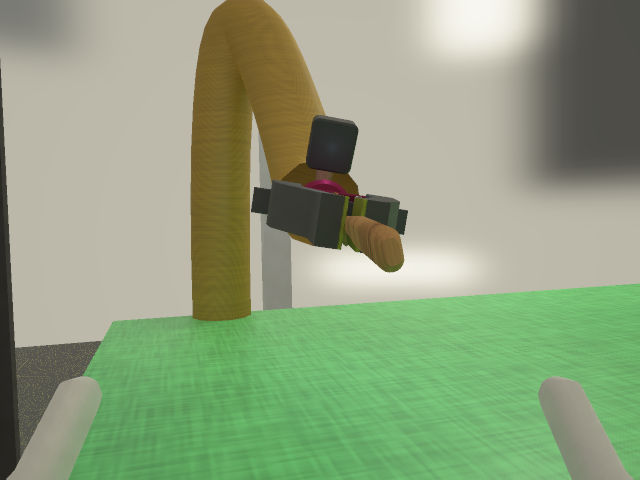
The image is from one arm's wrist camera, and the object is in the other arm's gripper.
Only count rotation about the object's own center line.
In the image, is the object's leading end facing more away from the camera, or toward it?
toward
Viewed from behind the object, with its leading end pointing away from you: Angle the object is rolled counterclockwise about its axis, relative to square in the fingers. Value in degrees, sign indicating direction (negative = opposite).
-21
